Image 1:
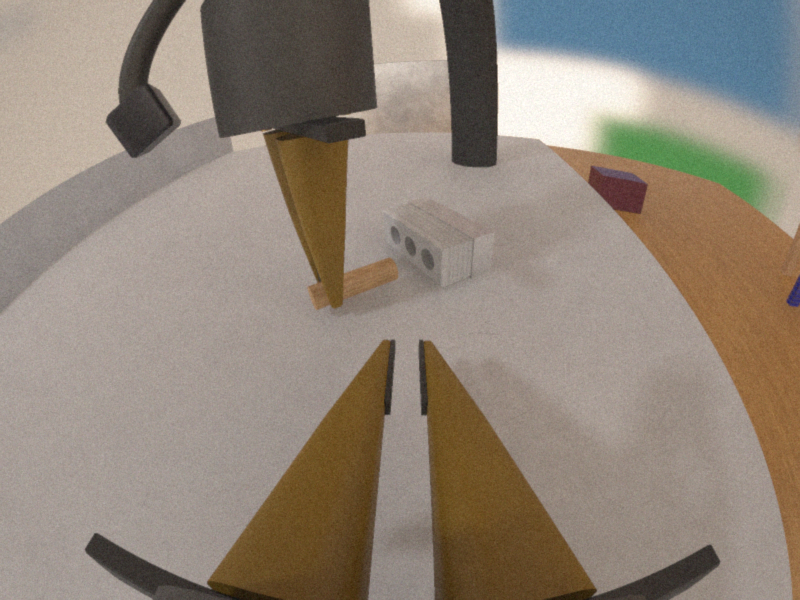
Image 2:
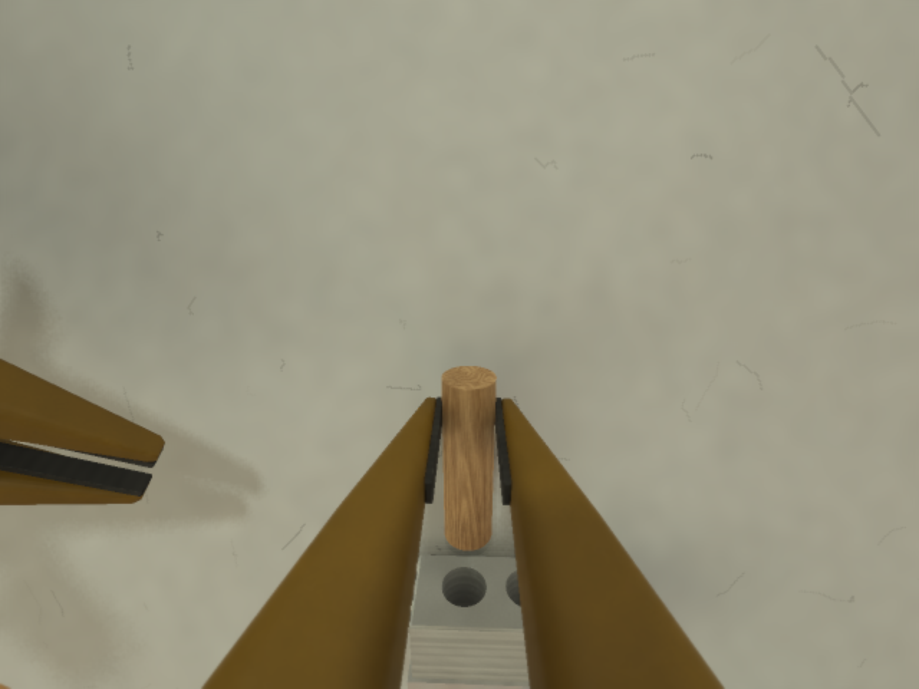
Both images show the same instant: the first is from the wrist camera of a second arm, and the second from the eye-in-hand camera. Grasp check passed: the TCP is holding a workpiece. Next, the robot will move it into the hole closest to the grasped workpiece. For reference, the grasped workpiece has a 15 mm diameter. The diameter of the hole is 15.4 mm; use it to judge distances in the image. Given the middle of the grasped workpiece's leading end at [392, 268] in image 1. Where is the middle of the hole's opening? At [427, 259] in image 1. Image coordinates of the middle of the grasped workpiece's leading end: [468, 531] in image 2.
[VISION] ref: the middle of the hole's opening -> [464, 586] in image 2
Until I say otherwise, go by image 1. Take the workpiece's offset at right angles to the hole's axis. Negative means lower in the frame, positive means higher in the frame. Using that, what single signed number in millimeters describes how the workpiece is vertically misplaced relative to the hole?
+1.9 mm
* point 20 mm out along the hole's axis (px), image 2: [464, 541]
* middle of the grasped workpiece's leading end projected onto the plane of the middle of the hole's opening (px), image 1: [426, 256]
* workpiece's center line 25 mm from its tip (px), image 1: [356, 281]
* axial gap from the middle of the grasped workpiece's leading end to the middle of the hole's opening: 25.8 mm
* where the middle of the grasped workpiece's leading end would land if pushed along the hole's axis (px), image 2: [467, 590]
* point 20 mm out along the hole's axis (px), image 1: [401, 268]
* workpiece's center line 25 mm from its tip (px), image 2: [468, 466]
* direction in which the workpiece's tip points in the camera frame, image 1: [0.86, -0.35, 0.37]
